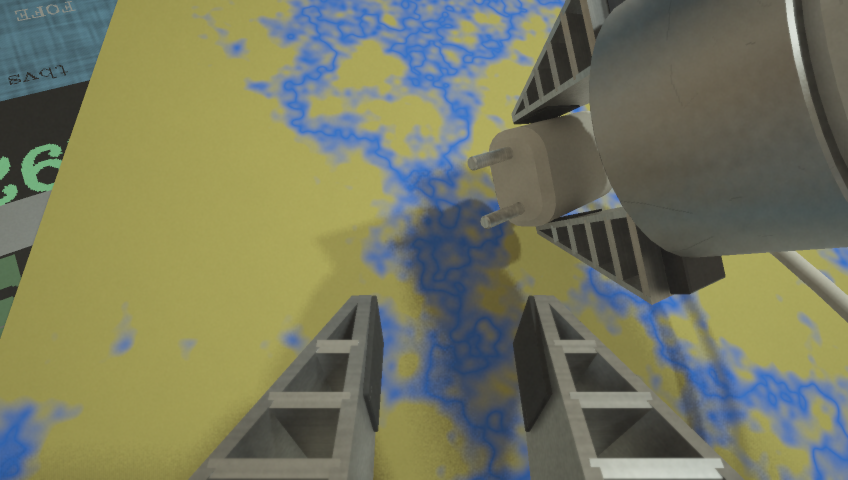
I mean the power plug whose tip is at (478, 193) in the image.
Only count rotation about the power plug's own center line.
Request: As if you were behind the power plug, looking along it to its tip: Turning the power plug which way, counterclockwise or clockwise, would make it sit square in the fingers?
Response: clockwise
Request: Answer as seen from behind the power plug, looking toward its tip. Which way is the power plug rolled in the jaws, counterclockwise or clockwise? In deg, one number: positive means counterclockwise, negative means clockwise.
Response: +8
